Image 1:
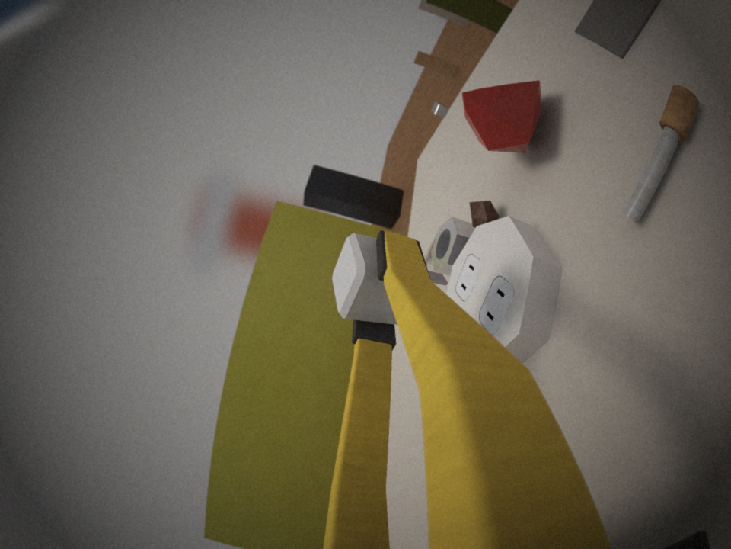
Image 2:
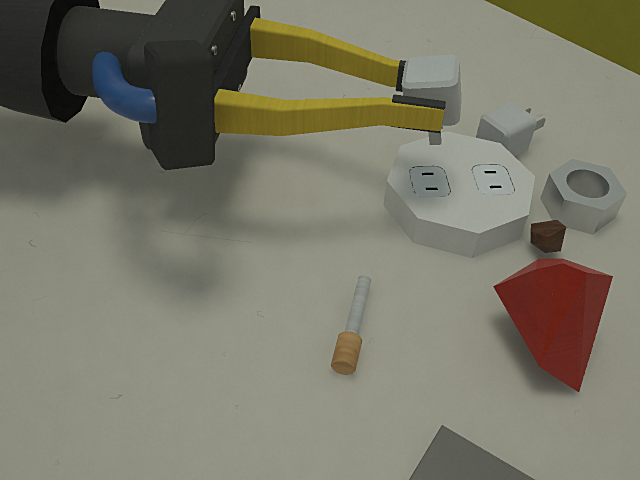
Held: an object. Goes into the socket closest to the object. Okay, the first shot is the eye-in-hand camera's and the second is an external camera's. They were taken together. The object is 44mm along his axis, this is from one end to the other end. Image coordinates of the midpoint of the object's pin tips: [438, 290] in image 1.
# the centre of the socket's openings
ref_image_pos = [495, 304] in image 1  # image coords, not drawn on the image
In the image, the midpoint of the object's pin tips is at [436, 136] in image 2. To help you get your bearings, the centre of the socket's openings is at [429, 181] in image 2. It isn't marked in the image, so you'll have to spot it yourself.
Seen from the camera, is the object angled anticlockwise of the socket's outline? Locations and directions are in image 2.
No
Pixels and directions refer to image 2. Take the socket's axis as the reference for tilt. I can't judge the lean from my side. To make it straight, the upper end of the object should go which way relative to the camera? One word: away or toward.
away
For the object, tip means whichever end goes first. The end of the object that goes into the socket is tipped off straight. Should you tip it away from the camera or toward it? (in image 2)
toward
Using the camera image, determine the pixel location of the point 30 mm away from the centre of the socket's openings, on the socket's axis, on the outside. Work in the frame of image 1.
[442, 291]
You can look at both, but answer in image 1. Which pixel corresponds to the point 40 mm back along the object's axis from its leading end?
[353, 275]
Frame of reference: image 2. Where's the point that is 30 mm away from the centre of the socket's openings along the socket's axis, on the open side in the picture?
[437, 140]
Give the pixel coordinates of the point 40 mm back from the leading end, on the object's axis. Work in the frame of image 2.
[431, 75]
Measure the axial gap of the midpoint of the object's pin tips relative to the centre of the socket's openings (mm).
32.8 mm
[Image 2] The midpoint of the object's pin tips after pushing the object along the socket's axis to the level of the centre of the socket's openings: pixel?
[427, 181]
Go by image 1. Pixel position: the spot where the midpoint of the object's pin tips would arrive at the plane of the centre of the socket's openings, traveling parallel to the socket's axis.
[496, 305]
